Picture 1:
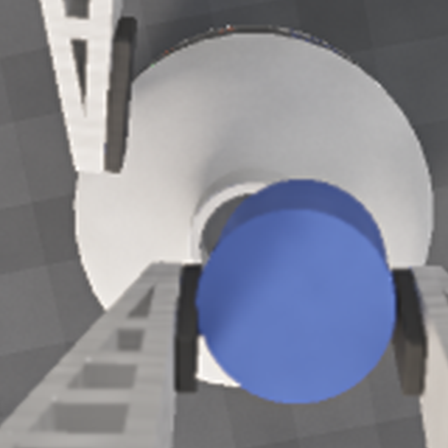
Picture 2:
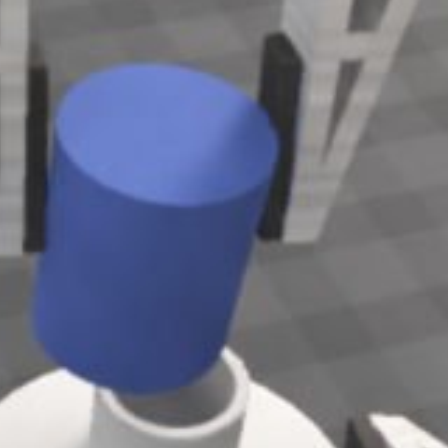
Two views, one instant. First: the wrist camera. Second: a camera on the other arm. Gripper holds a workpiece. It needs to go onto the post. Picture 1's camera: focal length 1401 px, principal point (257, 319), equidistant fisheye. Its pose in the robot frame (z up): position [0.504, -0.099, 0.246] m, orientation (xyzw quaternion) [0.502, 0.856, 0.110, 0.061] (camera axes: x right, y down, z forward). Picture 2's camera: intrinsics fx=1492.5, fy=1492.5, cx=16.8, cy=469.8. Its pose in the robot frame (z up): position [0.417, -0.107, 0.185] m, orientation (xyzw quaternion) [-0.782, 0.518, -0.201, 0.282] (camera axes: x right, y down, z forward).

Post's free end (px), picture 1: (254, 247)
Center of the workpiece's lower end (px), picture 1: (301, 263)
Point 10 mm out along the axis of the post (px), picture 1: (255, 262)
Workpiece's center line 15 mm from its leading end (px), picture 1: (298, 286)
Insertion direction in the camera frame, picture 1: [-0.01, -0.25, 0.97]
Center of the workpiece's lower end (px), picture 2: (128, 323)
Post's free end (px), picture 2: (172, 380)
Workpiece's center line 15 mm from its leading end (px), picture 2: (149, 220)
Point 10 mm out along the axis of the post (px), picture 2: (181, 318)
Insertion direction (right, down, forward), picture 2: [-0.02, 0.65, 0.76]
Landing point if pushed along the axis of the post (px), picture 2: (121, 383)
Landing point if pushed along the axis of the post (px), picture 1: (298, 247)
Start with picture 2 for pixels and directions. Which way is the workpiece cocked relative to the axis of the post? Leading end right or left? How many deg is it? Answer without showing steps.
3.8° left
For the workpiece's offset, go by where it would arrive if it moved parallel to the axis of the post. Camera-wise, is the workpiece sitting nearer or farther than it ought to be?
nearer
